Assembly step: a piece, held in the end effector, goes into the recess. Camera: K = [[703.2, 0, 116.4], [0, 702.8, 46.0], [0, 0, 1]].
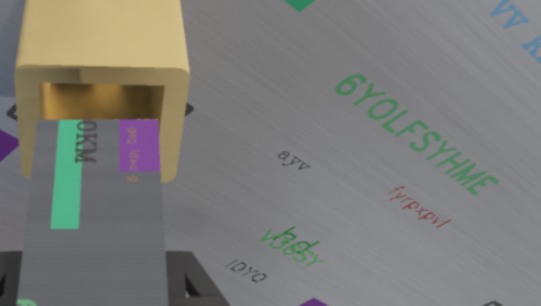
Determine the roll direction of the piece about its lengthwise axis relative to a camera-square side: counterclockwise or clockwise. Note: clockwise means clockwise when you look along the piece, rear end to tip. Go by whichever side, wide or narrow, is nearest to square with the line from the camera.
Counterclockwise
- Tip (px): [98, 156]
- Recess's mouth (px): [100, 127]
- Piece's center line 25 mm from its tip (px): [95, 282]
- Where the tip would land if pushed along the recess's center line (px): [99, 102]
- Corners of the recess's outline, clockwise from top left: [38, 82], [164, 85], [155, 168], [42, 166]
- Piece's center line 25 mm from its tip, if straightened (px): [96, 278]
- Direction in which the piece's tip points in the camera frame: [0.00, -0.68, 0.73]
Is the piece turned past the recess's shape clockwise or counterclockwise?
counterclockwise
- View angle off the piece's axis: 52°
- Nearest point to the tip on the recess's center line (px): [99, 181]
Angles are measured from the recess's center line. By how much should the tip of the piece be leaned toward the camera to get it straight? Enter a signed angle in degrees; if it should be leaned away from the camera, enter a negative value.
-3°
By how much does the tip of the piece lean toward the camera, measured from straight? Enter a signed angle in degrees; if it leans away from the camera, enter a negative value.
3°
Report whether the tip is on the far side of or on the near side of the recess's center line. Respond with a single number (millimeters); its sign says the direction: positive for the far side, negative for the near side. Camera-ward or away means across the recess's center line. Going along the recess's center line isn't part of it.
-7.1
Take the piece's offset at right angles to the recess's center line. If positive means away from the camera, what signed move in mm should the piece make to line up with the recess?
+7.1 mm
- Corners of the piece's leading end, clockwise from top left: [37, 118], [157, 118], [153, 190], [45, 190]
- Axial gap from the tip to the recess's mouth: 13.9 mm
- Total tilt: 3°
